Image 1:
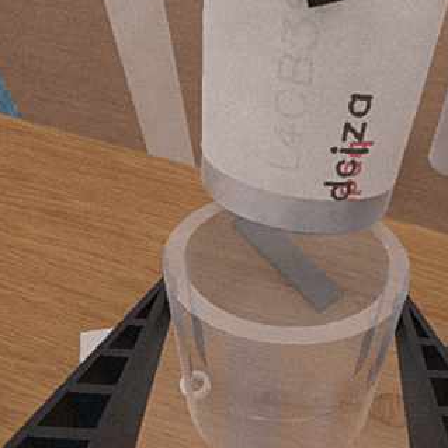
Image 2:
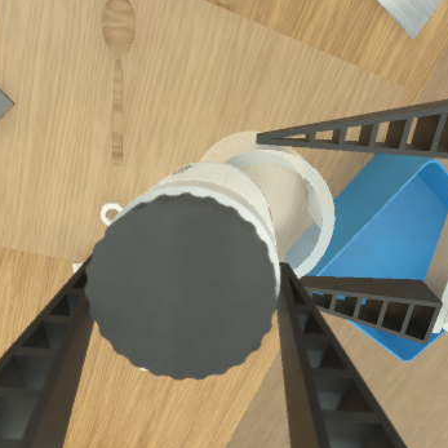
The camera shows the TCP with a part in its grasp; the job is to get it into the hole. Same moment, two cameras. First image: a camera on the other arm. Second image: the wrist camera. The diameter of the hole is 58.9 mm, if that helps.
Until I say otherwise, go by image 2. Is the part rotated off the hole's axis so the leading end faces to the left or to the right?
right
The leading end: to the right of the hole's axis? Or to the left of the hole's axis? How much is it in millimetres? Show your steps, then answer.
Leading end at x=209, y=225, hole at x=260, y=226
Gap along the axis ≈ 5.3 mm
Pushed straight in, it lands at x=208, y=222
Its miss has a component of 49.4 px to the left
Scale that way ≈ 2.11 px/mm
Offset = 49.4 / 2.11 = 23.4 mm
Final answer: left, 23.4 mm
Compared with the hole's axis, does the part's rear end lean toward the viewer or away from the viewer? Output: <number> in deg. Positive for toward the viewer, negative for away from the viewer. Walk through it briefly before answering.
Leading end at x=209, y=225
50 mm back along its center line: x=195, y=258
If it were straight, that would be at x=210, y=269
The difference has a component of 13.2 px toward the viewer
At about 2.55 px/mm, that's 13.2 / 2.55 = 5.2 mm
Its rear end leans asin(5.2 / 50) = 6° that way, so its leading end points away from the viewer
Final answer: 6
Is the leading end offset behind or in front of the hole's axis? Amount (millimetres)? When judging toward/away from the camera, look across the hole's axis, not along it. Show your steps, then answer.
Image 2: leading end at x=209, y=225, hole at x=260, y=226
Image 1: leading end at x=295, y=193, hole at x=288, y=254
Let g be the gap along the axis, d the offset away from image 2's camera, and s the offset to the right in image 2
s ≈ -23.5 mm
In image 2 it looks -8.9 mm out along the axis: 0.34 g + 0.93 d + 0.16 s = -8.9
In image 1 it looks 18.9 mm out along the axis: 0.8 g - 0.16 d - 0.57 s = 18.9
Solving: g = 5.4 mm, d = -7.5 mm
Final answer: in front, 7.5 mm
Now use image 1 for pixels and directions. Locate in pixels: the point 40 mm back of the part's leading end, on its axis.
x=318, y=44
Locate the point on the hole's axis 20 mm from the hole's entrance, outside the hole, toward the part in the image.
x=292, y=190
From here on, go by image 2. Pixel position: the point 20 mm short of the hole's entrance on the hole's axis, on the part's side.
x=265, y=241
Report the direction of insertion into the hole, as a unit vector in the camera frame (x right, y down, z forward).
[0.03, -0.49, 0.87]
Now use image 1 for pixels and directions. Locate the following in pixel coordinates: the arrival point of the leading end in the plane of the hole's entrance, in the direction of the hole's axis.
x=294, y=208
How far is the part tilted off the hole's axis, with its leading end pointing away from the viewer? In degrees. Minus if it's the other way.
-6
